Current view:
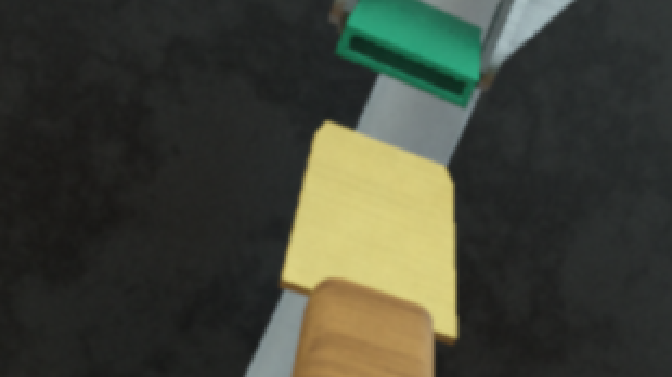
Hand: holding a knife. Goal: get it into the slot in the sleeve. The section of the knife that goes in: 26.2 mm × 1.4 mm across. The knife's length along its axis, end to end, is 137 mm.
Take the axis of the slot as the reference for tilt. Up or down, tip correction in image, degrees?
Down 6°
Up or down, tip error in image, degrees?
Up 6°
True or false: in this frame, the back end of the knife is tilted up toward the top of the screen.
False
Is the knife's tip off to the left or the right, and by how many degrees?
The left, 2°
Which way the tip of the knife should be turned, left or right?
It should be turned to the right.
